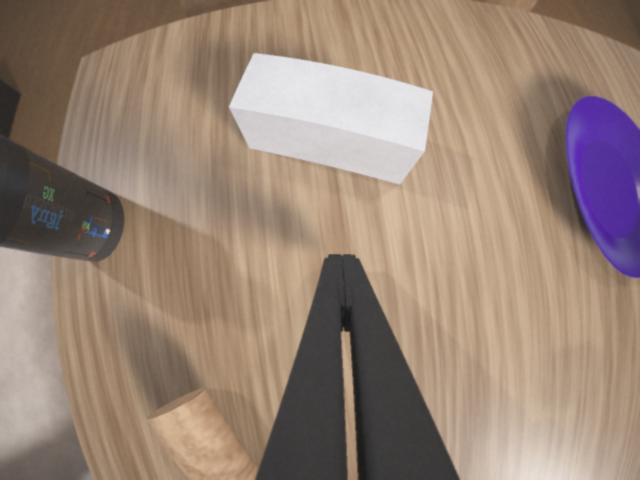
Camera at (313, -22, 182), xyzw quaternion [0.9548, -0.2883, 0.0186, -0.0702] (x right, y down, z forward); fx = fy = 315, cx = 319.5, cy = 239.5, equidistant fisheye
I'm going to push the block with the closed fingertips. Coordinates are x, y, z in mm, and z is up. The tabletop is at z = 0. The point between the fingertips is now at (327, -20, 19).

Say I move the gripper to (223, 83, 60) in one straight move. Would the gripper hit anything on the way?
Yes.
